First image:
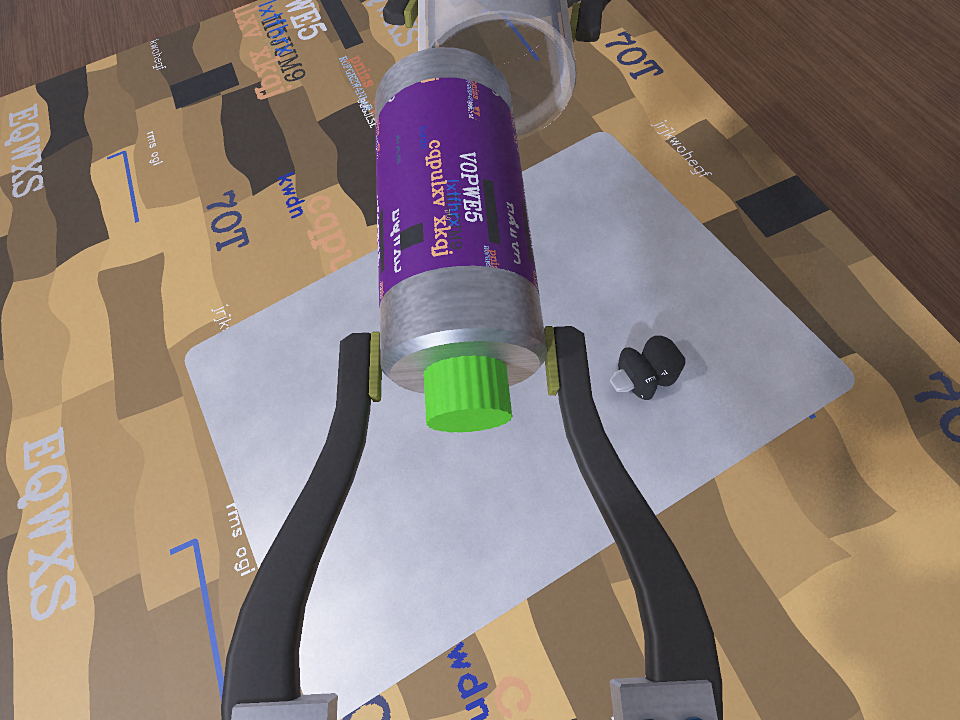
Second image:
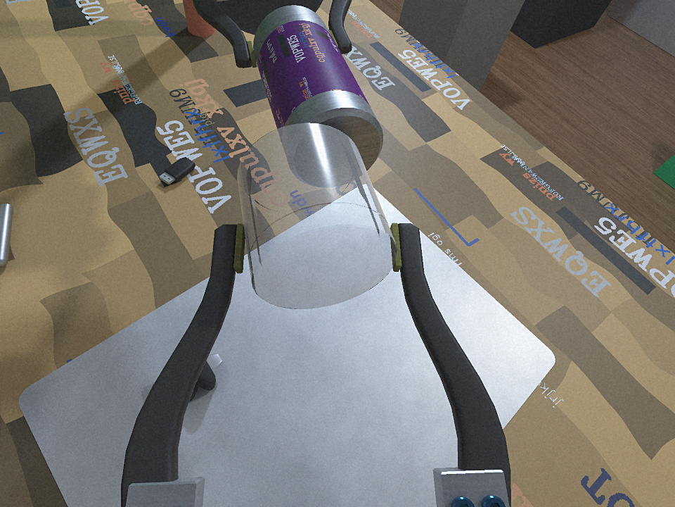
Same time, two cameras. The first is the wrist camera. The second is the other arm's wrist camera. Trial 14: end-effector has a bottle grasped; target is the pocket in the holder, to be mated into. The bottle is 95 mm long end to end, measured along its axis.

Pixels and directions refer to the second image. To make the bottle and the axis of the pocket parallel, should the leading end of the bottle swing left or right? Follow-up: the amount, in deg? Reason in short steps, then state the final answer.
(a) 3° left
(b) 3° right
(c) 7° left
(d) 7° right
Leading end at (337, 154)
50 mm back along its center line: (307, 82)
If it were straight, that would be at (312, 81)
The difference has a component of 4.8 px left
At about 2.18 px/mm, that's 4.8 / 2.18 = 2.2 mm
Its rear end leans asin(2.2 / 50) = 3° that way, so its leading end points right
Answer: a
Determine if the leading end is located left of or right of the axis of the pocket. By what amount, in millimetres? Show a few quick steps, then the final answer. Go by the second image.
Leading end at (337, 154), pocket at (300, 174)
Gap along the axis ≈ 6.4 mm
Pushed straight in, it lands at (341, 166)
Its miss has a component of 42.0 px right
Scale that way ≈ 2.64 px/mm
Offset = 42.0 / 2.64 = 15.9 mm
Answer: 15.9 mm right
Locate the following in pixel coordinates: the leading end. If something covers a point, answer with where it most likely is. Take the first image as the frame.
(443, 102)
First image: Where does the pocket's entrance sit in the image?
(497, 87)
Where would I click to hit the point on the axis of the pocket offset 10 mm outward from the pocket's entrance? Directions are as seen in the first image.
(499, 112)
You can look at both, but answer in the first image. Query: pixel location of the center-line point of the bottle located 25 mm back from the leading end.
(448, 171)
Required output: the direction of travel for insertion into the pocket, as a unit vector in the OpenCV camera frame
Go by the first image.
[-0.04, -0.93, 0.37]
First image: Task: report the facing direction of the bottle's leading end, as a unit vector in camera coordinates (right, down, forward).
[-0.09, -0.93, 0.37]
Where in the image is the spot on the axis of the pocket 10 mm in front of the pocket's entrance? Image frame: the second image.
(296, 157)
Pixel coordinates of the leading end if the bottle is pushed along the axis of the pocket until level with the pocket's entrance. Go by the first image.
(442, 85)
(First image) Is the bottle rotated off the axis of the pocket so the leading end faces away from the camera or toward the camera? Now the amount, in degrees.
0°
